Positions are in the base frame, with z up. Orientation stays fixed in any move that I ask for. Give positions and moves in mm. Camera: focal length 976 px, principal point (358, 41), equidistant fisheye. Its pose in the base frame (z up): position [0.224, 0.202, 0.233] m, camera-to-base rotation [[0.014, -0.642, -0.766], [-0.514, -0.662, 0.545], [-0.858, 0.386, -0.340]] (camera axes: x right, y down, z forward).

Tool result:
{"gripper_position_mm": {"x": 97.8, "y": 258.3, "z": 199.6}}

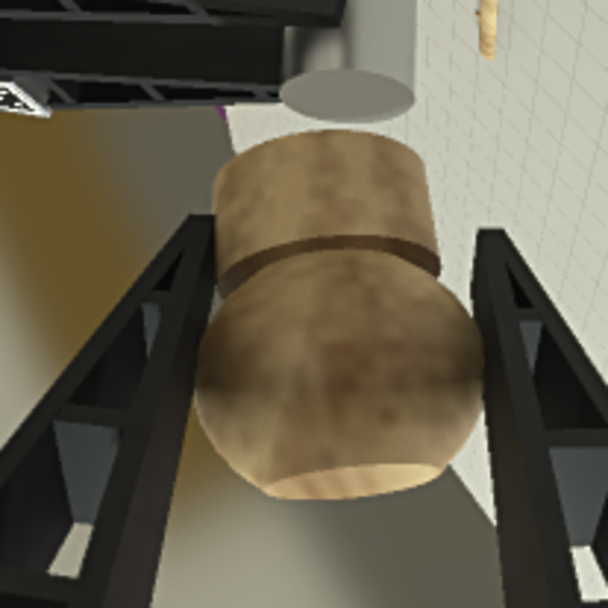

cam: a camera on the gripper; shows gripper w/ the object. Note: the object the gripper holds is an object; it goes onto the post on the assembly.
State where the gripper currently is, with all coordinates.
{"x": 97.8, "y": 258.3, "z": 199.6}
